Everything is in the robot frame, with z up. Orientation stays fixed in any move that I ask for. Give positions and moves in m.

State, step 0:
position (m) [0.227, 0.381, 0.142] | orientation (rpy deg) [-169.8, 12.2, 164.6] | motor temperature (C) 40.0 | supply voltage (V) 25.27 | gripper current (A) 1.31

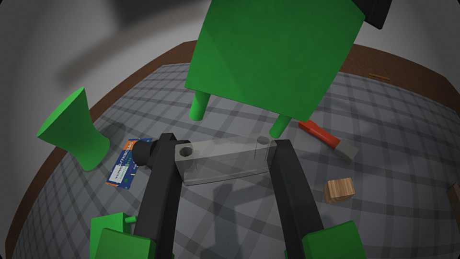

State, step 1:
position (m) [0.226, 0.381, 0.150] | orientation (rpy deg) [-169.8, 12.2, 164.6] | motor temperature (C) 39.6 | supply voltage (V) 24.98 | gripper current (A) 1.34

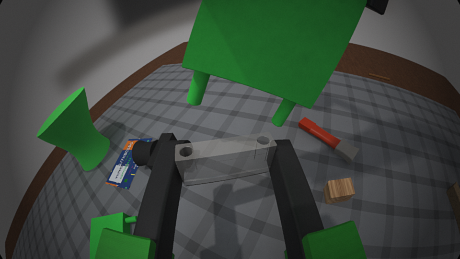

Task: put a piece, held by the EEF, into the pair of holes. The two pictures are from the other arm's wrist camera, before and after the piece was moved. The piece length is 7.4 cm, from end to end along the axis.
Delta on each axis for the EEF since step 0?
[-0.001, 0.000, 0.008]
